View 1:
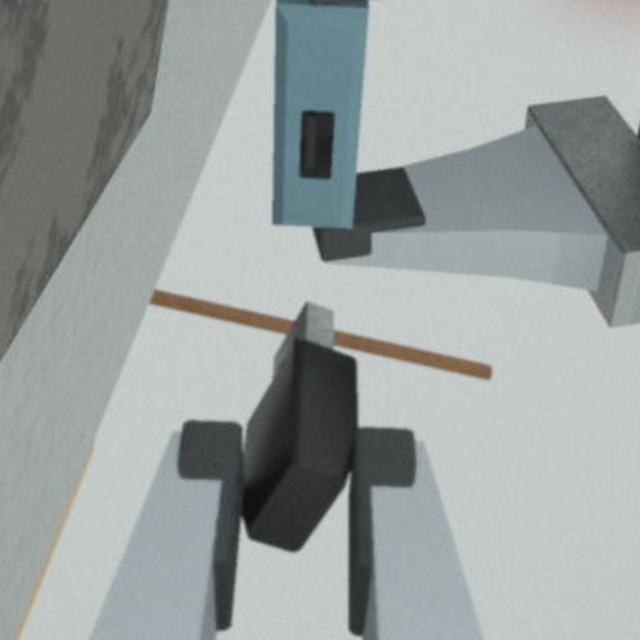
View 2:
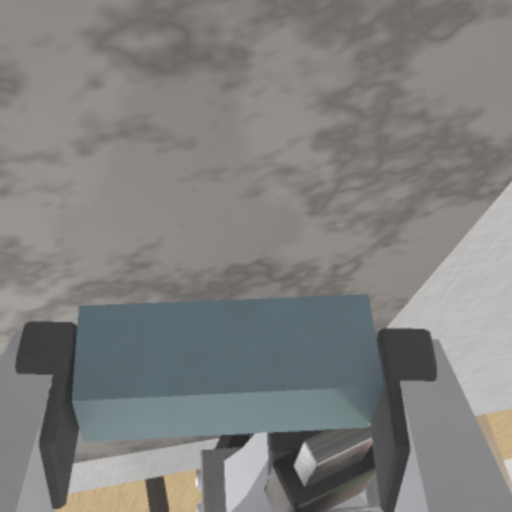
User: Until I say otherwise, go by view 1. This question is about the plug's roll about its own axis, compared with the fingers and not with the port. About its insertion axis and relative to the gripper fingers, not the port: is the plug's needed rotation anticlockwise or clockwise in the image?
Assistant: anticlockwise

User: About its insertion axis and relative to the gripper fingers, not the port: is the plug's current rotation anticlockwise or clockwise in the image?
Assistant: clockwise

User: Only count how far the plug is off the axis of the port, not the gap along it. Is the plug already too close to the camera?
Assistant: No

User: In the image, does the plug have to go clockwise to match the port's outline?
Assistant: No.

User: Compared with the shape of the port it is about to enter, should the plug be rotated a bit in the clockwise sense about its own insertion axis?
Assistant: No

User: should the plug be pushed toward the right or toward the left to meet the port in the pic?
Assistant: toward the right

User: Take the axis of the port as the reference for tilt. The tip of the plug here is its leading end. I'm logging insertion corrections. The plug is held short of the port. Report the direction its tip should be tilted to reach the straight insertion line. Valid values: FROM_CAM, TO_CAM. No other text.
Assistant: TO_CAM

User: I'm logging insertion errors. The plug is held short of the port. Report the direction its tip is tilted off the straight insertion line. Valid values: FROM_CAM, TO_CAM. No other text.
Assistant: FROM_CAM

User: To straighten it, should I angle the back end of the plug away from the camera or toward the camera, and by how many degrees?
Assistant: Away from the camera, 4 degrees
